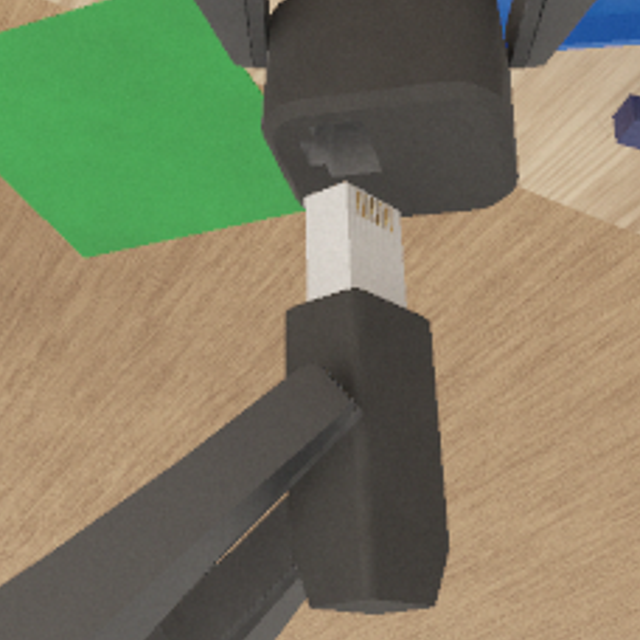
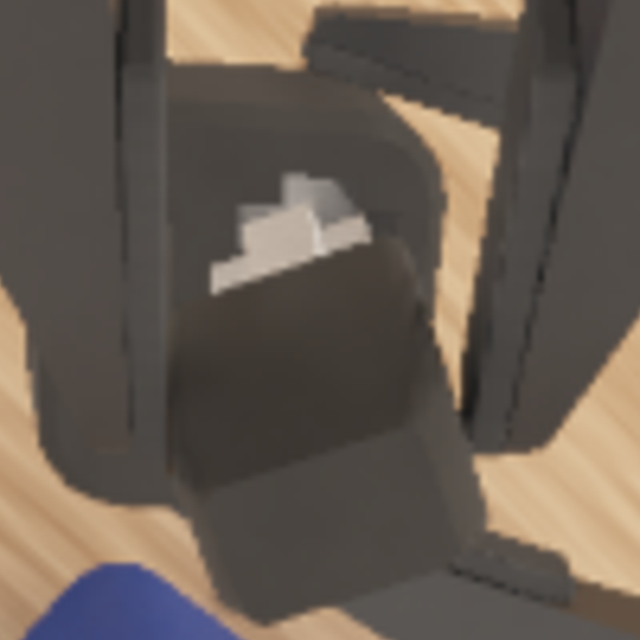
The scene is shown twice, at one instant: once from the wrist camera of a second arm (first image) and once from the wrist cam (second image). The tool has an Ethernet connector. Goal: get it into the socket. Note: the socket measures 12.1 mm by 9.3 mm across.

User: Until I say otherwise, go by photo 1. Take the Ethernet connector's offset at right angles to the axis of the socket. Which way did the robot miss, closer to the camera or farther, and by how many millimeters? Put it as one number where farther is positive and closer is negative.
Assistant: +1.9 mm
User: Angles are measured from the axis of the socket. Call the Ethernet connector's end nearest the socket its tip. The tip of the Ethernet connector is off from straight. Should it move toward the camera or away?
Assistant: away
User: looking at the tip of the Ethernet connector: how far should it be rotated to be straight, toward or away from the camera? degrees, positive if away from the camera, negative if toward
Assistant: +6°
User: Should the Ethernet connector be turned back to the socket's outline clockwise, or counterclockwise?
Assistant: clockwise
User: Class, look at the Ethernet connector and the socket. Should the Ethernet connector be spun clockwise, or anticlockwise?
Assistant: clockwise
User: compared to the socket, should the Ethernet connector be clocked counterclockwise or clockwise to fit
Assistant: clockwise
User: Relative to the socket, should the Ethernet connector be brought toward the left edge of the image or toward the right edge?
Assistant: It should be brought toward the left edge.
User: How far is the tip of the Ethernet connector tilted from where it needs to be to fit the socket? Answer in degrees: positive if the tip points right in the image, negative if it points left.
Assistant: -4°
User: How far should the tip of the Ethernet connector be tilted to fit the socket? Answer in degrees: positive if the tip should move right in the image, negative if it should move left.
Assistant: +4°
